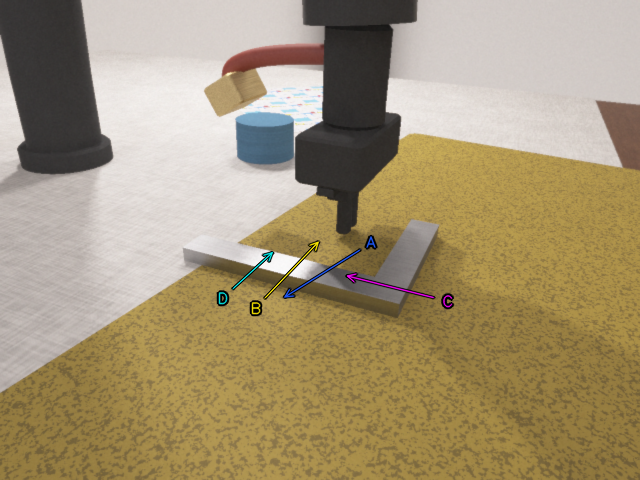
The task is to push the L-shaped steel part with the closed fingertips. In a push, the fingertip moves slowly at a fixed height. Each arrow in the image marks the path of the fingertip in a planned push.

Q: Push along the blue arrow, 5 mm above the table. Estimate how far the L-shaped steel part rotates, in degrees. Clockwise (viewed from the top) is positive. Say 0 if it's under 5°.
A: 0
